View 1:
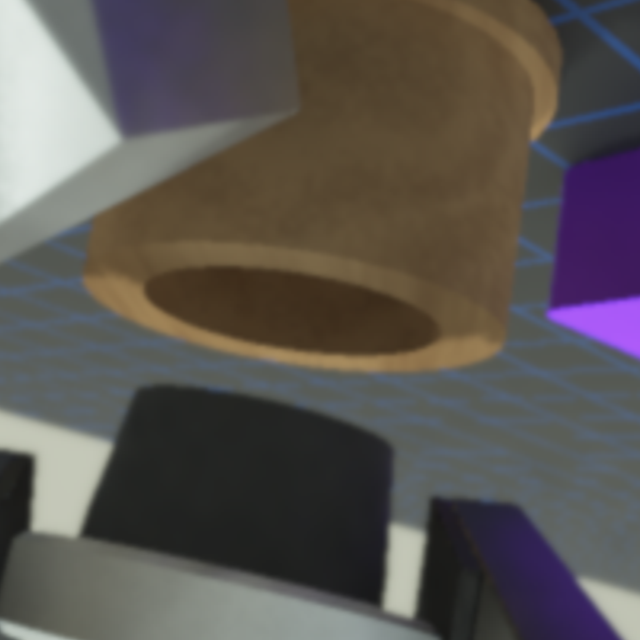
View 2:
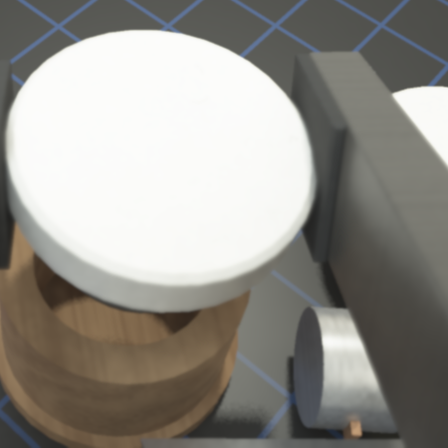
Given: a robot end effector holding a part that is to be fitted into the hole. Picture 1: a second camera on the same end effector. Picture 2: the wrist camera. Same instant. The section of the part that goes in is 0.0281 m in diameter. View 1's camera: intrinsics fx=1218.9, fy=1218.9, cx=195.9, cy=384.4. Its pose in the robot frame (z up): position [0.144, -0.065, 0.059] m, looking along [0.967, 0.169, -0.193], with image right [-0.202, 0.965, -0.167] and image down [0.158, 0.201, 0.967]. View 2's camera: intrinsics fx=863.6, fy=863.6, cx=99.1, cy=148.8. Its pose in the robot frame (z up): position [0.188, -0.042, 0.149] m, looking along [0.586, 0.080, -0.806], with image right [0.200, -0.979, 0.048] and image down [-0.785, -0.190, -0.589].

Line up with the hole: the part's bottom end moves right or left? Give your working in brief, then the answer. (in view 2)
Leading end at [137, 236], hole at [124, 259]
Gap along the axis ≈ 11.3 mm
Pushed straight in, it lands at [131, 272]
Its miss has a component of 8.6 px right
Scale that way ≈ 6.32 px/mm
Offset = 8.6 / 6.32 = 1.4 mm
Answer: Left
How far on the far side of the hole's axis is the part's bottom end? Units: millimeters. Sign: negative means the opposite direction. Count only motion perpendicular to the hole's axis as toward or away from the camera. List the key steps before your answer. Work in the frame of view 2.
View 2: leading end at [137, 236], hole at [124, 259]
View 1: leading end at [262, 423], hole at [290, 315]
Let g be the gap along the axis, d the offset away from view 2's camera, and s the offset to the right in view 2
s ≈ 1.4 mm
In view 2 it looks 3.7 mm out along the axis: 0.49 g + 0.87 d - 0.01 s = 3.7
In view 1 it looks 10.3 mm out along the axis: 0.97 g + 0.25 d - 0.05 s = 10.3
Solving: g = 11.2 mm, d = -2.0 mm
Answer: -2.0
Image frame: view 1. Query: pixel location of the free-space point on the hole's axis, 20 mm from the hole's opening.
[257, 519]
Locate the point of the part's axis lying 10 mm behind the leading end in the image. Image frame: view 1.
[239, 528]
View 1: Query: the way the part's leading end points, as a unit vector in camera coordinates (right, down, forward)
[0.23, -0.96, 0.19]
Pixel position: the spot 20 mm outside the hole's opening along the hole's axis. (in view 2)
[134, 190]
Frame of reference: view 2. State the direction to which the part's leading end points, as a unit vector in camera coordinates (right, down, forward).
[-0.11, 0.59, 0.80]
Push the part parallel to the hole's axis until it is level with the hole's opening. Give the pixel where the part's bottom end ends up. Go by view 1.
[281, 308]
